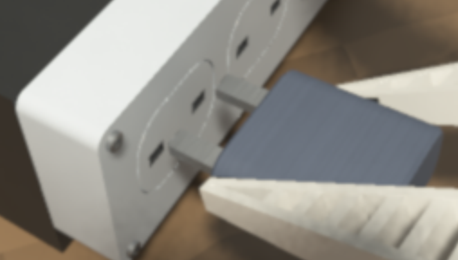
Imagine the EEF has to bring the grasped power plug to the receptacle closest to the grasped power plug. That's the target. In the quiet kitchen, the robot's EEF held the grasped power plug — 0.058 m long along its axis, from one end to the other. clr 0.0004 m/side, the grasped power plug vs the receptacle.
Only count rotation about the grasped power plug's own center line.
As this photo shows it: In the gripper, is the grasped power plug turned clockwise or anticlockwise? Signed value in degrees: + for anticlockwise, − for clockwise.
17.8
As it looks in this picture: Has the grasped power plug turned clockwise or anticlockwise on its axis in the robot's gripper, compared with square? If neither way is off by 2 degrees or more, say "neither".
Anticlockwise
